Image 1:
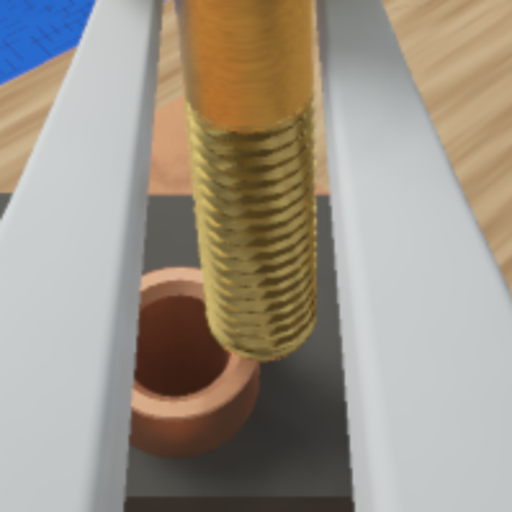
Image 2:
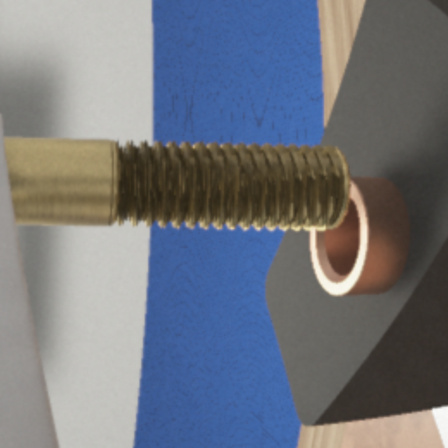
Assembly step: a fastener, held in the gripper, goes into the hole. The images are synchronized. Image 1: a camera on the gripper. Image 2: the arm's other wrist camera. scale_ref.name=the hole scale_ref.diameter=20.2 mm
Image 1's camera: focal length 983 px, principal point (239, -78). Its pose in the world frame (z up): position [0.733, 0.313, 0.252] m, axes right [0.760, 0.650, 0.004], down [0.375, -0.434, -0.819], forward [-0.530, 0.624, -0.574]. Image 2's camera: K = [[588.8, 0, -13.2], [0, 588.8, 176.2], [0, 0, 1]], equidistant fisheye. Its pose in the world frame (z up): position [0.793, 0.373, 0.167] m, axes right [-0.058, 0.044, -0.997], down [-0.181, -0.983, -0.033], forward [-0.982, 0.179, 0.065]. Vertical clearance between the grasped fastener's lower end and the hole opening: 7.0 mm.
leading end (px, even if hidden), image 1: (261, 314)
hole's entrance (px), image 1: (177, 337)
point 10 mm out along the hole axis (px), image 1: (175, 304)
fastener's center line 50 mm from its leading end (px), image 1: (249, 104)
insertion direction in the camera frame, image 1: [0.00, 0.82, 0.57]
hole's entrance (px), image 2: (336, 235)
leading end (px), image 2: (334, 187)
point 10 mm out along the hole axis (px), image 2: (303, 235)
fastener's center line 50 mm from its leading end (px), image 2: (128, 183)
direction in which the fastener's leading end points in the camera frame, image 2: [0.99, 0.02, -0.14]
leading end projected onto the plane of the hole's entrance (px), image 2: (358, 188)
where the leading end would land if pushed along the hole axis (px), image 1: (261, 336)

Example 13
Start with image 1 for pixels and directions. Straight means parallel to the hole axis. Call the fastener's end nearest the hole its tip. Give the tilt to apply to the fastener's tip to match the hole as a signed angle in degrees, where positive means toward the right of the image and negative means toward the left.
-3°

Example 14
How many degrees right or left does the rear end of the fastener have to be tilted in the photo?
3° right.

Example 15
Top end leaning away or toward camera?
away

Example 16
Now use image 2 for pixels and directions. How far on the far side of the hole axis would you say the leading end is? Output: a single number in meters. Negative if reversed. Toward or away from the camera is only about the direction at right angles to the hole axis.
-0.0101
